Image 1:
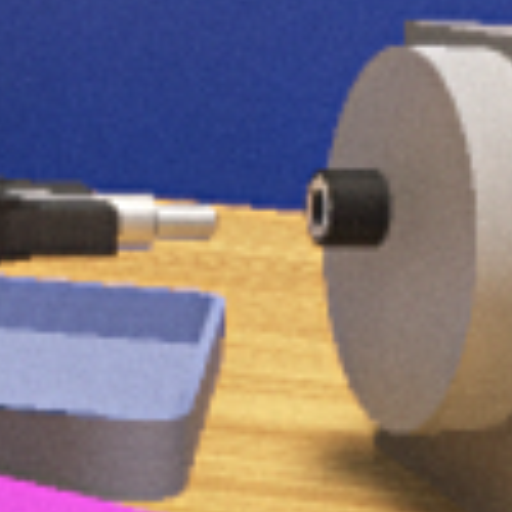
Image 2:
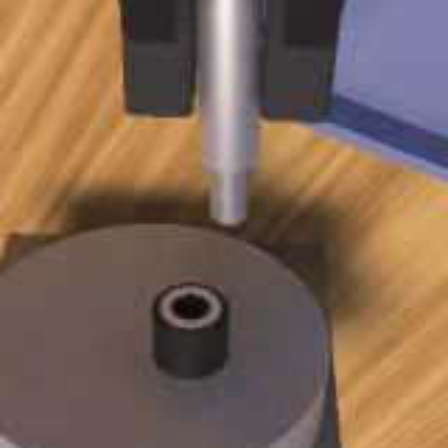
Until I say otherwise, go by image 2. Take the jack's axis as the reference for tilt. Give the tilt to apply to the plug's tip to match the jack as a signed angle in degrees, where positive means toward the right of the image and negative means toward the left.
-2°
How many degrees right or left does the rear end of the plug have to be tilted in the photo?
2° right.
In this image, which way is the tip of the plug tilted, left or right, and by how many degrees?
Right, 2 degrees
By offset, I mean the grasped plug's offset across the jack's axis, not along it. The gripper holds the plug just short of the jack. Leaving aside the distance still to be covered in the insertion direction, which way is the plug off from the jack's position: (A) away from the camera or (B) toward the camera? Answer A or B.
A
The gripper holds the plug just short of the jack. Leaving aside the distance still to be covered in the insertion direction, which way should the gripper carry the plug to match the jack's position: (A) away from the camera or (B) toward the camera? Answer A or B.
B
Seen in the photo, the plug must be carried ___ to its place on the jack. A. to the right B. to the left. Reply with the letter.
B
